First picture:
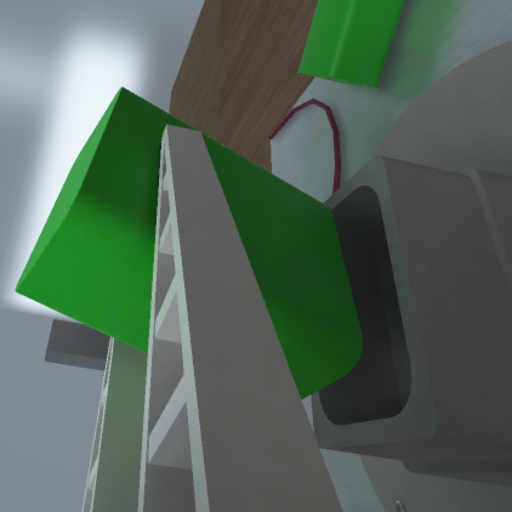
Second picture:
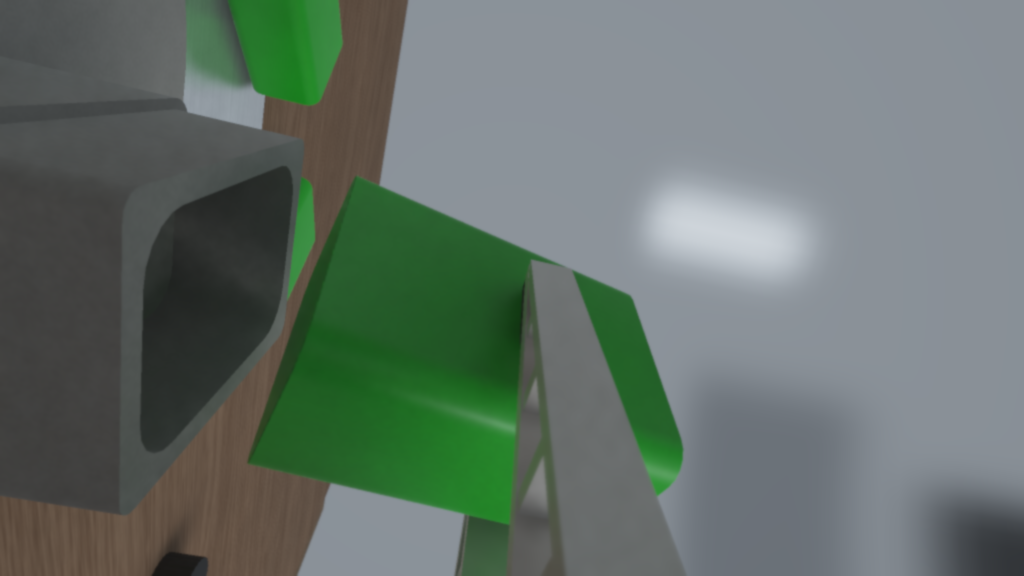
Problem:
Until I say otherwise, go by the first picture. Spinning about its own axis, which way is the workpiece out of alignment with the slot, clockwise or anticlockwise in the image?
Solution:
It's out anticlockwise.

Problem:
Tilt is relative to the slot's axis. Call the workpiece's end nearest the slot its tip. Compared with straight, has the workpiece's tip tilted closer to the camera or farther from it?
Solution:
Farther from the camera.

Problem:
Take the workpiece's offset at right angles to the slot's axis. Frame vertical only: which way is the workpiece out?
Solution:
Toward the bottom

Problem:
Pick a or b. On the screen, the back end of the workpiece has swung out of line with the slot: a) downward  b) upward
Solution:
b

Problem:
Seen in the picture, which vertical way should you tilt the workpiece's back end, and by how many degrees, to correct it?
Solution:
Down, 15°
